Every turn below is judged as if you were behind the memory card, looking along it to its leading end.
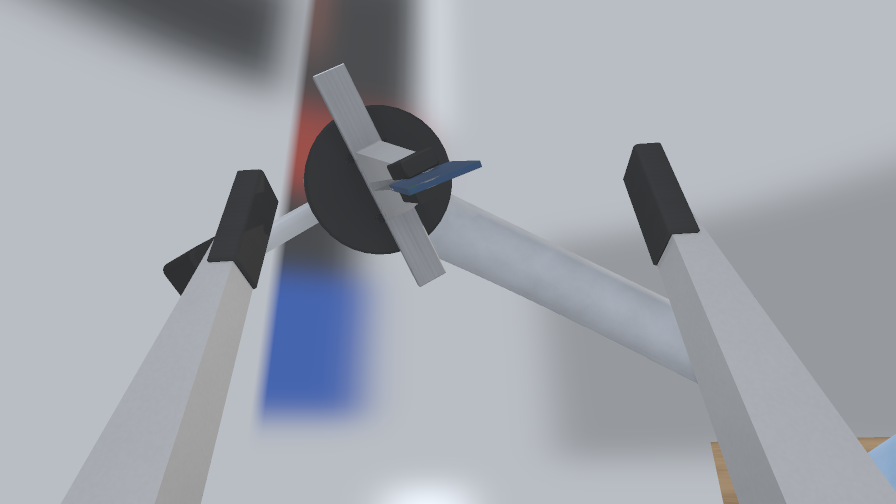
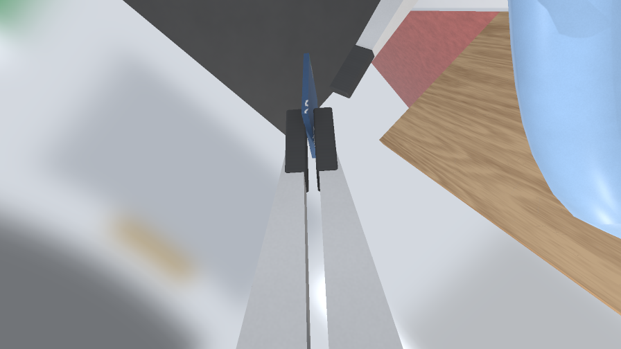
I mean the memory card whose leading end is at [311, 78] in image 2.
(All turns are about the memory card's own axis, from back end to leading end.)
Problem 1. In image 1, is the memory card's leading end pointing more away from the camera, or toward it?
Toward
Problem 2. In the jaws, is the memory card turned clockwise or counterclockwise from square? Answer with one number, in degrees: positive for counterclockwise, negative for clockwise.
5
